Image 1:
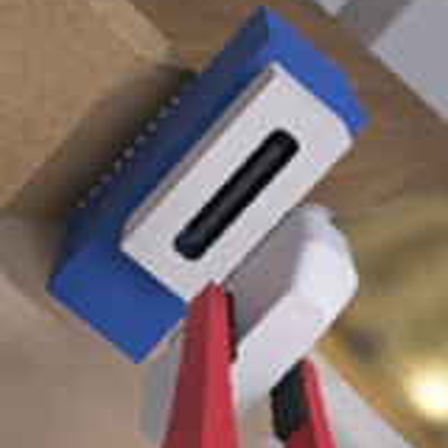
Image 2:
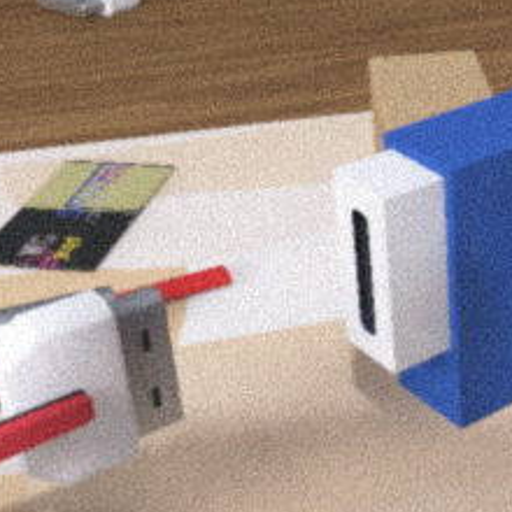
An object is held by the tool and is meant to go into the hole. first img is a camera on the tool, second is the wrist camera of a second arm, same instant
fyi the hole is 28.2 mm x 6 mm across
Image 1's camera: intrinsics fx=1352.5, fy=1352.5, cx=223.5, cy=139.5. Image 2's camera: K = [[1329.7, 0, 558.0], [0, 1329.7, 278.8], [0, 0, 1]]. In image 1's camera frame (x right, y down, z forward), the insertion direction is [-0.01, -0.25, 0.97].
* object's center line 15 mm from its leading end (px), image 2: (88, 385)
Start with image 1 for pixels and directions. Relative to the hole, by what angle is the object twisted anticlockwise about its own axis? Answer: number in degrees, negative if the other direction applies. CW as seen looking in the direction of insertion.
0
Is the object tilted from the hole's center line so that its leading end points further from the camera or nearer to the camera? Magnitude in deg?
0 deg
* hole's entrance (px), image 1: (235, 195)
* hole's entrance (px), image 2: (364, 273)
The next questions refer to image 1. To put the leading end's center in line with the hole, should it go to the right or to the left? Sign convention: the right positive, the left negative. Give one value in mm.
-0.2
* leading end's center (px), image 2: (167, 353)
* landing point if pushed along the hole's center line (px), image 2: (364, 274)
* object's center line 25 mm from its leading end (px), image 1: (246, 360)
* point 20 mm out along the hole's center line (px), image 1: (237, 233)
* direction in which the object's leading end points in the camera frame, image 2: [0.75, -0.34, 0.57]
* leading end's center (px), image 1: (242, 286)
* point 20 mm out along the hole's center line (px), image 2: (276, 308)
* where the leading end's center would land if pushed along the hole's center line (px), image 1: (236, 196)
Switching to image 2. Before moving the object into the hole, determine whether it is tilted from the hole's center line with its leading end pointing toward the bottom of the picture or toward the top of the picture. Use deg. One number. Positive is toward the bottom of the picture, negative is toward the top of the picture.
0
